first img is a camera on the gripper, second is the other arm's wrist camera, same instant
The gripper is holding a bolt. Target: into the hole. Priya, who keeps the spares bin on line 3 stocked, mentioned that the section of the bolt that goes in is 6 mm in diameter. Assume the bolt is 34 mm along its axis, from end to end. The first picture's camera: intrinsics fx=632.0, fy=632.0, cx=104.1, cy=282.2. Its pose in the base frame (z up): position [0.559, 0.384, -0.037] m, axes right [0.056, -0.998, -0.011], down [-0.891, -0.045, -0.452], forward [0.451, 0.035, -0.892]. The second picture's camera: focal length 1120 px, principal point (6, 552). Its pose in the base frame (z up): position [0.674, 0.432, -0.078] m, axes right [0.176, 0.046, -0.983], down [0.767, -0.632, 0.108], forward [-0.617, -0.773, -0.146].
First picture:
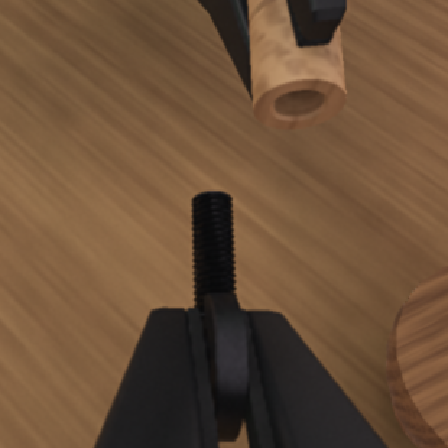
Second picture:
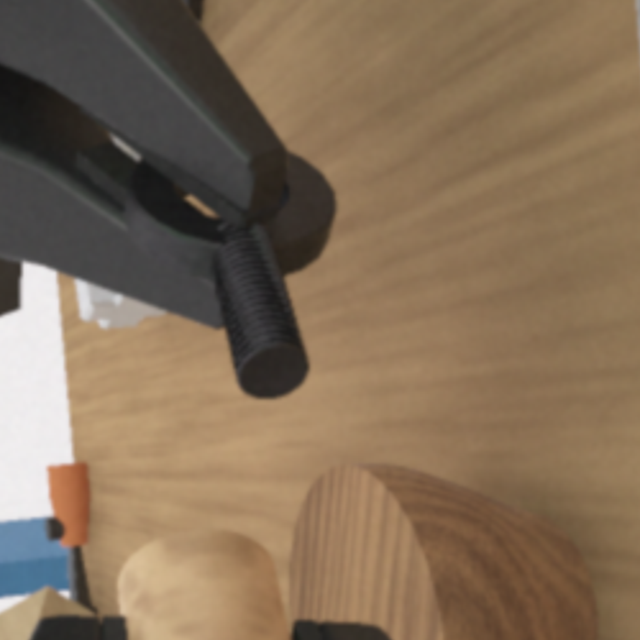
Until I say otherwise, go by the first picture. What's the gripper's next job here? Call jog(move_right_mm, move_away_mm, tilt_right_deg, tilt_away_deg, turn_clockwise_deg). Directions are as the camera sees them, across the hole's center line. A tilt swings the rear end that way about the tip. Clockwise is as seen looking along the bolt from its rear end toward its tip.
jog(12.7, -2.8, 0, 0, 0)
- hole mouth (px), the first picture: (298, 106)
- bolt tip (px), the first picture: (211, 198)
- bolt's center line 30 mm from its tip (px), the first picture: (218, 409)
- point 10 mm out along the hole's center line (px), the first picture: (303, 170)
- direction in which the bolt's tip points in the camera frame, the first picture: [0.02, -0.95, 0.30]
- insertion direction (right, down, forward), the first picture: [0.03, -0.96, 0.29]
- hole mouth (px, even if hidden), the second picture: (196, 581)
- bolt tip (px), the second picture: (273, 373)
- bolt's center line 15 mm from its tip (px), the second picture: (244, 263)
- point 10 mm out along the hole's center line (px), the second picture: (182, 491)
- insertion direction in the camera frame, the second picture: [0.00, 0.76, -0.65]
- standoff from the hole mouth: 11.9 mm
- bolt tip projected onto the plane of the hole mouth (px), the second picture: (299, 480)
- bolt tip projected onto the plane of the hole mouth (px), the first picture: (209, 125)

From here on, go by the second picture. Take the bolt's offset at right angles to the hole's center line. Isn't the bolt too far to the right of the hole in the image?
Yes

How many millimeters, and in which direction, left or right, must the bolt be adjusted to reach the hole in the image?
9.0 mm, left
